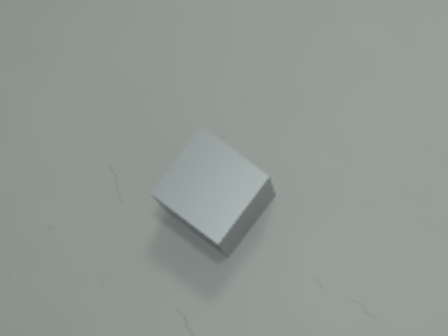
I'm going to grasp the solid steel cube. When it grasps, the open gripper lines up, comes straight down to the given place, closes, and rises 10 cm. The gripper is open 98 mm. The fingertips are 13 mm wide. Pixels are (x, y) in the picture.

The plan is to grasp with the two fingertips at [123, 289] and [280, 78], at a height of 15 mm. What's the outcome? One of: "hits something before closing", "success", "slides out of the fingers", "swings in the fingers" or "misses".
success
